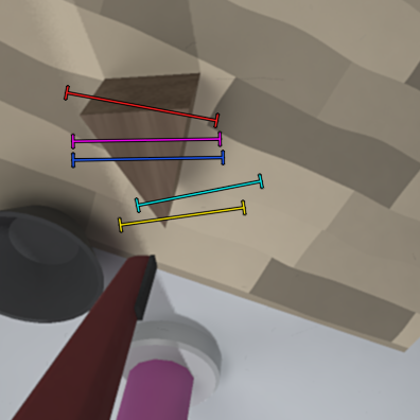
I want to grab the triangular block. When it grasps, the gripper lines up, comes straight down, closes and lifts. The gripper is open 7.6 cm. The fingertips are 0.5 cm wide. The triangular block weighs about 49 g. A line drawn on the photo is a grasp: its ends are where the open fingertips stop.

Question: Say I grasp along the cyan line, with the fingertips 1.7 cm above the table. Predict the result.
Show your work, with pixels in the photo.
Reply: Open fingertips: (137, 205) and (260, 181)
Way in: clear.
The fingers overlap it by 2.7 cm from their tips.
Width at the pads: 0.1 cm
Once gripped, the pads press on it about 20° from head-on.
Weight: about 49 g
Center of mass: (154, 133), 4.5 cm horizontally from the middle of where it's gripped
The pads can hold that.
Answer: It's held firmly, and lifts cleanly.
